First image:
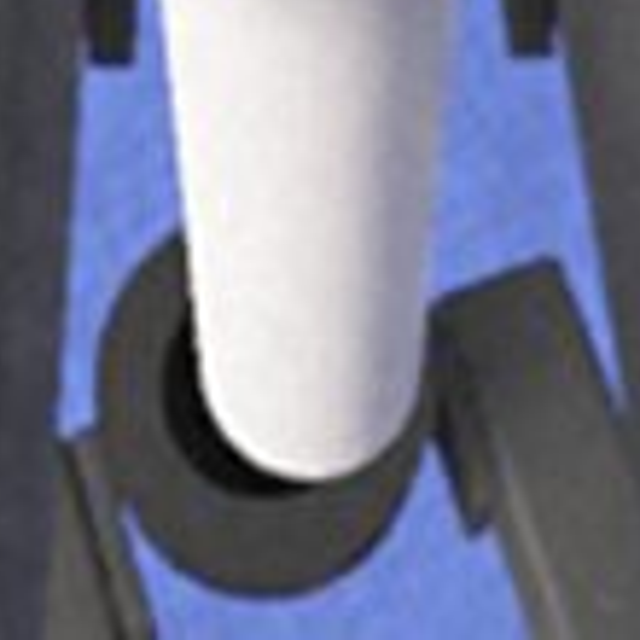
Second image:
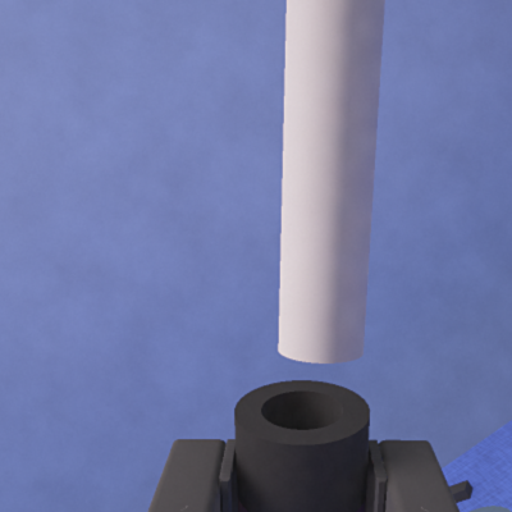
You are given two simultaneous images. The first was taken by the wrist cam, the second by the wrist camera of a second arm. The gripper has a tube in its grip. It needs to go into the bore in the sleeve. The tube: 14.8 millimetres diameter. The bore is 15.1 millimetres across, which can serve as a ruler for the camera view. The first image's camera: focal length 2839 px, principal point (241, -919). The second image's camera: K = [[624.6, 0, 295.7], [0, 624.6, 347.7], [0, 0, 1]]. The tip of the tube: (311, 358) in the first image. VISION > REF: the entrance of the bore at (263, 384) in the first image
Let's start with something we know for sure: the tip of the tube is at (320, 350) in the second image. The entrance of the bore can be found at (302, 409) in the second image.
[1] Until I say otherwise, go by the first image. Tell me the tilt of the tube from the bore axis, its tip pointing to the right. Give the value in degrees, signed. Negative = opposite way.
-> 0
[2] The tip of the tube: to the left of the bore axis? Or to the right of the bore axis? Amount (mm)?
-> Right, 3.4 mm
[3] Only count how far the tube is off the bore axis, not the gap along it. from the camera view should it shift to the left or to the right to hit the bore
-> to the left
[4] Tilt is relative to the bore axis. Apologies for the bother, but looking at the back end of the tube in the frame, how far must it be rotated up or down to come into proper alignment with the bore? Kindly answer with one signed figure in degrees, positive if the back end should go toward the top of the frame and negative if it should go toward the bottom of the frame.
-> -7°
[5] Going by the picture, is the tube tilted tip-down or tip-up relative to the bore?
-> tip-down
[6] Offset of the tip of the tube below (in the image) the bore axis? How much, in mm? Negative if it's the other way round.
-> -0.1
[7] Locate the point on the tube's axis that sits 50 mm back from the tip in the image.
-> (311, 106)
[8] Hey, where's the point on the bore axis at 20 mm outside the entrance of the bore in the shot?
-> (262, 343)
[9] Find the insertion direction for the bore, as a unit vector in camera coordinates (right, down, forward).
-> [0.01, 0.53, 0.85]
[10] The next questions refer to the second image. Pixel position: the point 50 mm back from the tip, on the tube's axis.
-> (334, 36)
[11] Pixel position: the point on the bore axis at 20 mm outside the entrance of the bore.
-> (302, 305)
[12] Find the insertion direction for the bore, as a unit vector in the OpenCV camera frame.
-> [0.00, 0.92, 0.38]
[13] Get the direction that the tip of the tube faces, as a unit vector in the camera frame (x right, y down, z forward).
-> [-0.03, 0.96, 0.27]
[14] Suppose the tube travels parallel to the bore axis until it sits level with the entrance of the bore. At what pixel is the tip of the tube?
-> (319, 411)
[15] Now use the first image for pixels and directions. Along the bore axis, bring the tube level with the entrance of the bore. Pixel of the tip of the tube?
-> (310, 382)
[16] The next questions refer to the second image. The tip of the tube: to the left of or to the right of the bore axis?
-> Right
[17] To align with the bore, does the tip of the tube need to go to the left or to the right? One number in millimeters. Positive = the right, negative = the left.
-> -3.3
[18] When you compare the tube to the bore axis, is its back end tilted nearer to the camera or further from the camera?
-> Further
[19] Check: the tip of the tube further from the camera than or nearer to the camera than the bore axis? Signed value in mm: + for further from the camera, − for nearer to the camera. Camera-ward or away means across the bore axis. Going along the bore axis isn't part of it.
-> -0.9
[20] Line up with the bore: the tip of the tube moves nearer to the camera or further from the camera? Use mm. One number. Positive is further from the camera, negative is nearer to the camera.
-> 0.9
